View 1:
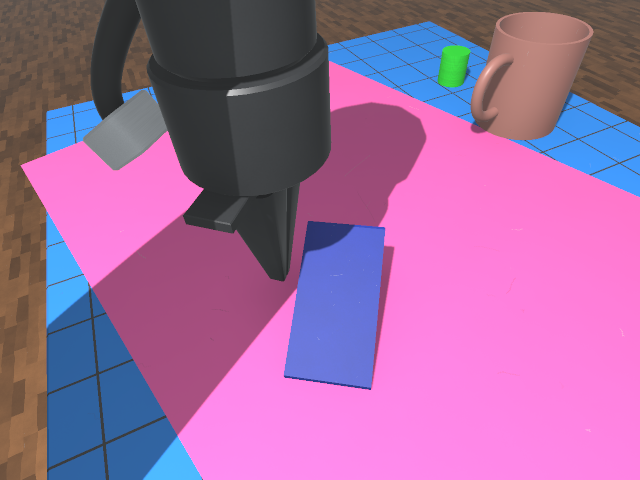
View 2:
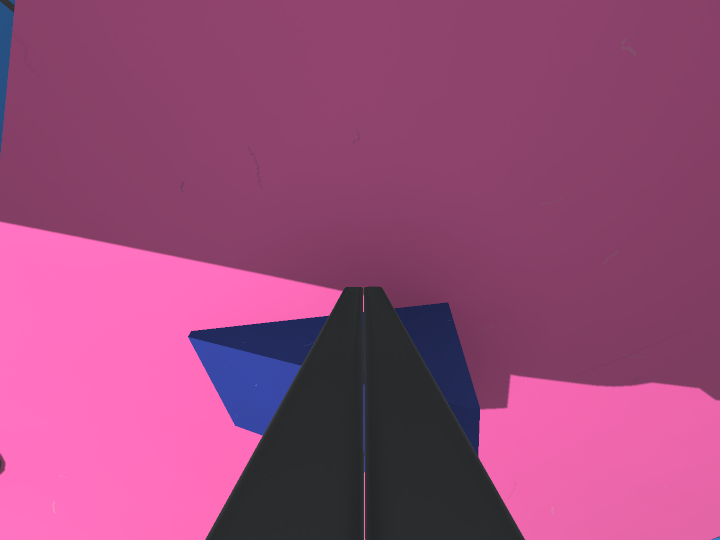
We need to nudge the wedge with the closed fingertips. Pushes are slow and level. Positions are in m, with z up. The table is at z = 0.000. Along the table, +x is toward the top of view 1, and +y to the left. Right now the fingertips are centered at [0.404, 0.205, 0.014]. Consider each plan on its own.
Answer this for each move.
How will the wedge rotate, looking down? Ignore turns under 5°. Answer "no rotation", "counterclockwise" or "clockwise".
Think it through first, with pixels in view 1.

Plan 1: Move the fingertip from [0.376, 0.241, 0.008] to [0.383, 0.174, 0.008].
Center of mass: [340, 288]
Path: [221, 316] to [326, 304]
Looking along the push, its line passes 0.007 m right of the center of mass.
Pushing on the right turns it counterclockwise.
Answer: counterclockwise

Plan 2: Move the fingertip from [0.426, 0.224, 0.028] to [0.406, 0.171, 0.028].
Center of mass: [340, 288]
Path: [252, 238] to [328, 257]
Looking along the push, its line passes 0.012 m left of the center of mass.
Pushing on the left turns it clockwise.
Answer: clockwise

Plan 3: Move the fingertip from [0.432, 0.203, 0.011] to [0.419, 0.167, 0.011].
Center of mass: [340, 288]
Path: [285, 248] to [336, 259]
Looking along the push, its line passes 0.026 m left of the center of mass.
Pushing on the left turns it clockwise.
Answer: clockwise

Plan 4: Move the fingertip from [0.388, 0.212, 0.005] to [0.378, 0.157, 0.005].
Center of mass: [340, 288]
Path: [268, 303] to [353, 313]
Looking along the push, its line passes 0.011 m right of the center of mass.
Pushing on the right turns it counterclockwise.
Answer: counterclockwise
